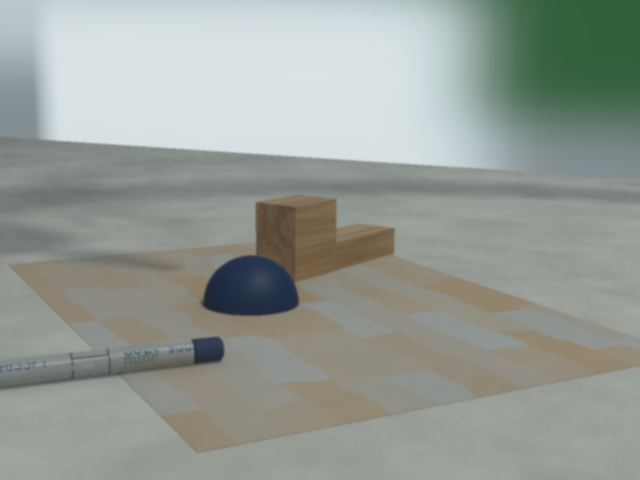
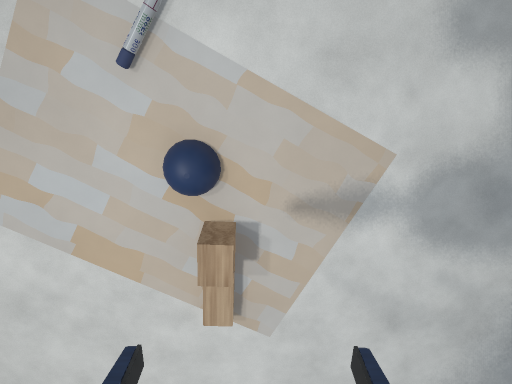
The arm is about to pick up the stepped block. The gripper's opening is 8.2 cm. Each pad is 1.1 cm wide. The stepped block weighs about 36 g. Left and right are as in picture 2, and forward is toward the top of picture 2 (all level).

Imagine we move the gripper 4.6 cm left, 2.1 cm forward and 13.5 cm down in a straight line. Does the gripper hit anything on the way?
No
